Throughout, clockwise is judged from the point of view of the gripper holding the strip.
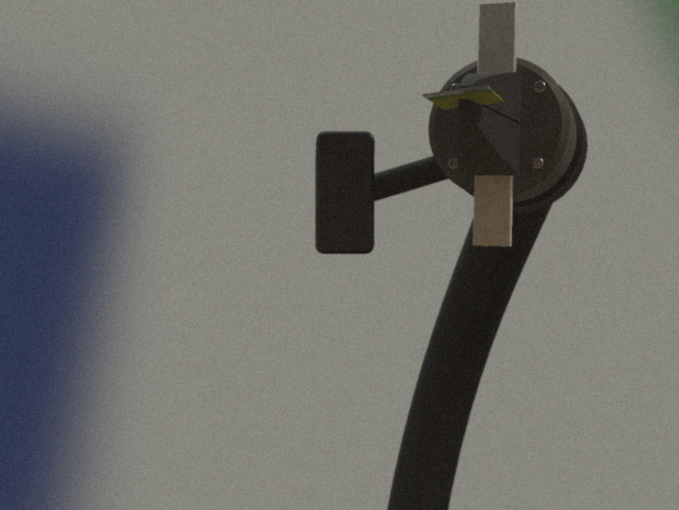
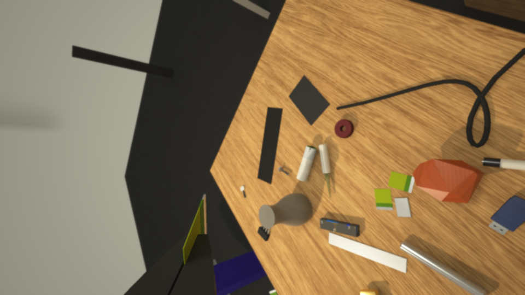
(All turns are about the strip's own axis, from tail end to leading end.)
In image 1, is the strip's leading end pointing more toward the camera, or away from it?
Toward
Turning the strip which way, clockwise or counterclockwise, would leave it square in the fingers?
Counterclockwise
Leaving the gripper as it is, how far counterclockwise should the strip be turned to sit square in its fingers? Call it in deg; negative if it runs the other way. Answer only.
6
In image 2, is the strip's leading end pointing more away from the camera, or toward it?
Away
